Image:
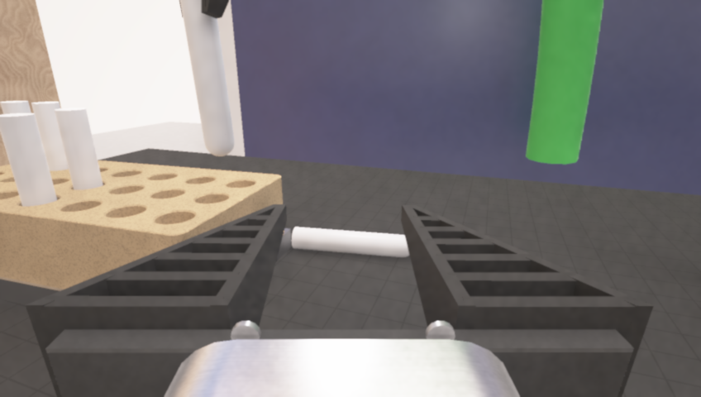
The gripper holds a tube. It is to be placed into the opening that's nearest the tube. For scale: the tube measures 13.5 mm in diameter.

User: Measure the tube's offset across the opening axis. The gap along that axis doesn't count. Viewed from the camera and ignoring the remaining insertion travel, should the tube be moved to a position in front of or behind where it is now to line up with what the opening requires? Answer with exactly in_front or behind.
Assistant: behind
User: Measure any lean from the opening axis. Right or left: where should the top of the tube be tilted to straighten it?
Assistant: right
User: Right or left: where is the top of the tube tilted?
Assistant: left
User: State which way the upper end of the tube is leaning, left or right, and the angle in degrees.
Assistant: Left, 2 degrees
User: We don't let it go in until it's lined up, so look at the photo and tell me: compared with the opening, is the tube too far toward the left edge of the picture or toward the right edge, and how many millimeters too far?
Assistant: Toward the right edge, 7 mm
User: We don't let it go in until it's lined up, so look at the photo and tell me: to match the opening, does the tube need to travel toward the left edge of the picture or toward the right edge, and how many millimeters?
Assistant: Toward the left edge, 7 mm
